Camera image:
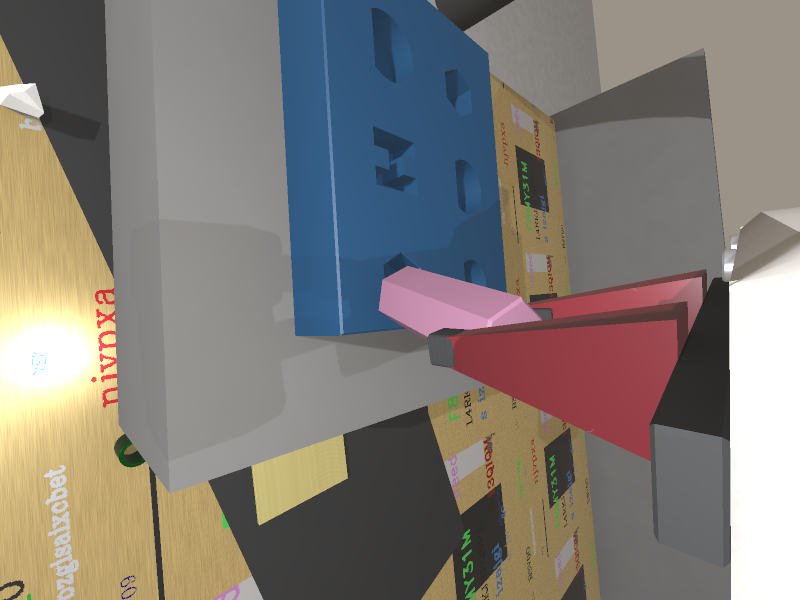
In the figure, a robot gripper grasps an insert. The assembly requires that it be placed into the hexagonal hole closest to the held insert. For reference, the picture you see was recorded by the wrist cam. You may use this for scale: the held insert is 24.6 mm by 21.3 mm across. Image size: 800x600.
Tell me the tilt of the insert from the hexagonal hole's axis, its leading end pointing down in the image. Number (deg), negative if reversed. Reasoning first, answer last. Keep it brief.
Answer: Leading end at [402, 295]
30 mm back along its center line: [447, 314]
If it were straight, that would be at [462, 288]
The difference has a component of 22.9 px down in the image
At about 2.9 px/mm, that's 22.9 / 2.9 = 7.9 mm
Its tail end leans asin(7.9 / 30) = 15° that way, so its leading end points up in the image
Answer: -15
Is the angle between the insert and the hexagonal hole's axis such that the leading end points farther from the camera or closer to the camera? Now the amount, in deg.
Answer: Farther, 15°
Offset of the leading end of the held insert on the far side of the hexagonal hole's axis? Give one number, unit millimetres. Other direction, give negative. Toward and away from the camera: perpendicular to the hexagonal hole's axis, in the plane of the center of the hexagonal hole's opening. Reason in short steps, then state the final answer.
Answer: Leading end at [402, 295], hexagonal hole at [404, 281]
Gap along the axis ≈ 4.6 mm
Pushed straight in, it lands at [394, 296]
Its miss has a component of 11.4 px closer to the camera
Scale that way ≈ 1.67 px/mm
Offset = 11.4 / 1.67 = 6.8 mm
Answer: -6.8
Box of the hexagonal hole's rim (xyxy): [385, 254, 421, 308]
